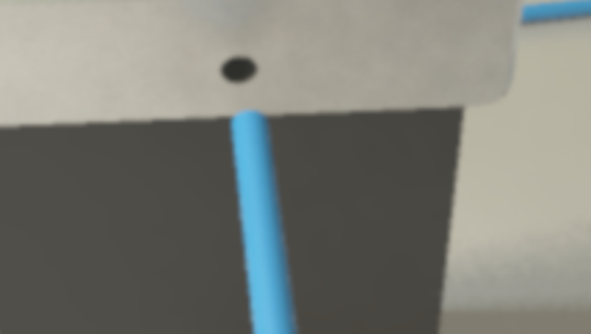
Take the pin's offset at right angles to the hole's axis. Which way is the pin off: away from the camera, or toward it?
toward

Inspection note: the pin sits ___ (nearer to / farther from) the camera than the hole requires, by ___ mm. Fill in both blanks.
Nearer to, 0.8 mm

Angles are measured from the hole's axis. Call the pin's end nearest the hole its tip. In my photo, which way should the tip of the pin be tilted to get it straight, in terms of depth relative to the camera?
Away from the camera

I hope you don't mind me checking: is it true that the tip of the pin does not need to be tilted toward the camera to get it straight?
Yes

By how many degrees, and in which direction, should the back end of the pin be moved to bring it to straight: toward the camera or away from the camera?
2°, toward the camera
